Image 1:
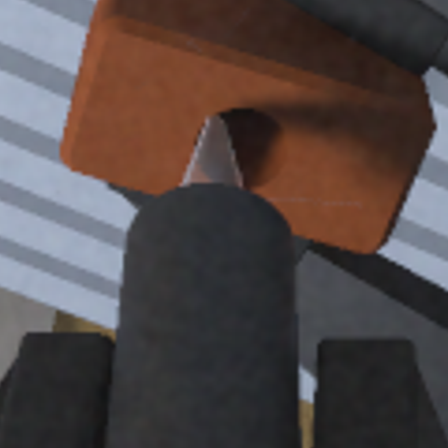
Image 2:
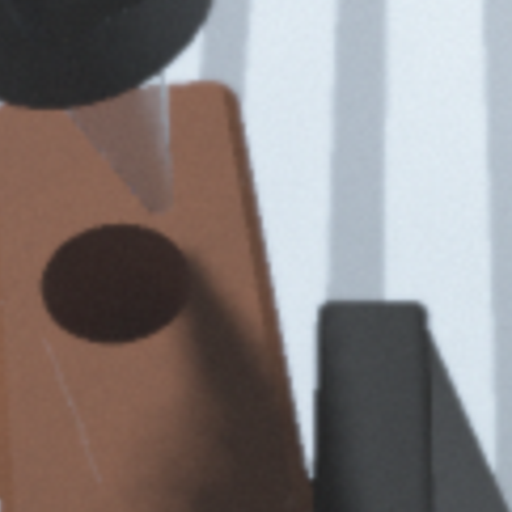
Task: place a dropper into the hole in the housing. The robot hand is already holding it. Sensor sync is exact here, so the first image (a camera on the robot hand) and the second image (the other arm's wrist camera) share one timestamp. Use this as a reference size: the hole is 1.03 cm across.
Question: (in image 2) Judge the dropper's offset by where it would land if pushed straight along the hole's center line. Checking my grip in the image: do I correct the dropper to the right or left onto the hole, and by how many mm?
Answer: Left, 3.6 mm
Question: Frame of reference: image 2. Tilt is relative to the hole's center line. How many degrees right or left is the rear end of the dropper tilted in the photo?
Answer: 10° left.
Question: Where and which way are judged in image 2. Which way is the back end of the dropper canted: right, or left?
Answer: It's canted left.
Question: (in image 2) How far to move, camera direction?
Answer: 4.1 mm toward the camera.
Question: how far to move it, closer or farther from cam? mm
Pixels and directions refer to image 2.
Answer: closer, 4.1 mm
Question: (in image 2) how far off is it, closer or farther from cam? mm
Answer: farther, 4.1 mm
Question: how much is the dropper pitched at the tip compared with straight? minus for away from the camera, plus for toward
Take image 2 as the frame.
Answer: -2°
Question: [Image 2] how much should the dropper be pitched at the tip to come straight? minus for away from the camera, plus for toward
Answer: +2°
